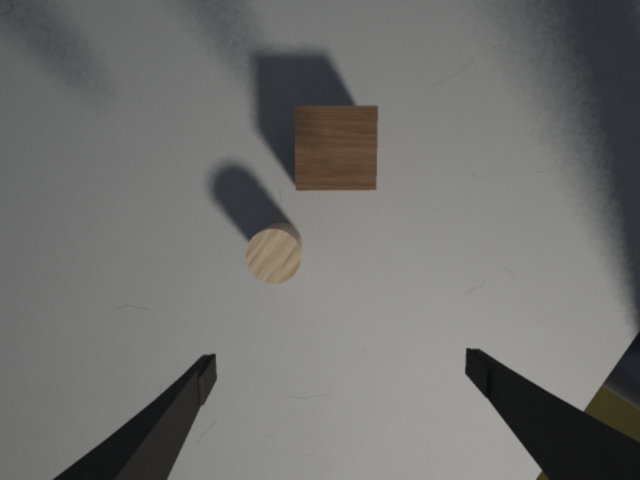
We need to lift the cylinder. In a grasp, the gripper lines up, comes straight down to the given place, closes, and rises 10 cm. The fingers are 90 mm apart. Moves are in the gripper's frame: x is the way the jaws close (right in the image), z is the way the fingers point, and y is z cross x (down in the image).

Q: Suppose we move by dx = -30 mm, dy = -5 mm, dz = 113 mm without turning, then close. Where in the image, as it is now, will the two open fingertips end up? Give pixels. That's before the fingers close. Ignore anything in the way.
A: (215, 280) and (349, 277)

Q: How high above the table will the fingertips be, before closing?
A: 32 mm

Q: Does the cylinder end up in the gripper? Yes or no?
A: No

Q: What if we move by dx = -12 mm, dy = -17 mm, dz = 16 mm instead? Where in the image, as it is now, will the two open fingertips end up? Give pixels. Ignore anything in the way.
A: (195, 307) and (420, 303)

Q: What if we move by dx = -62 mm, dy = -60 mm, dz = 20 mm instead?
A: (63, 198) and (294, 195)

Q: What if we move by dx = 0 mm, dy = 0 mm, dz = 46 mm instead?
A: (241, 321) and (425, 317)
